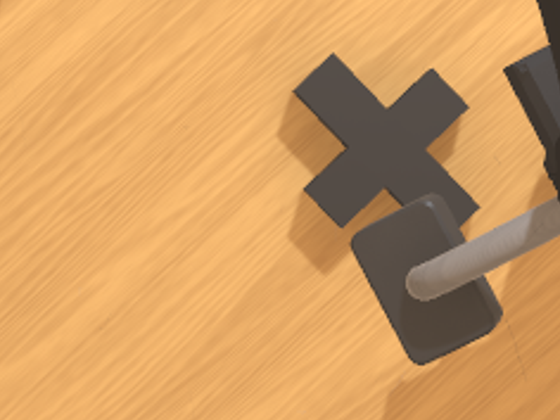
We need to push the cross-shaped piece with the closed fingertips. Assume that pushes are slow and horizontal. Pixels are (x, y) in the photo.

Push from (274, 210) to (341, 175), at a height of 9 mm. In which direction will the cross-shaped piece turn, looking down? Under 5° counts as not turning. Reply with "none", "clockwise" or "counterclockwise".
none
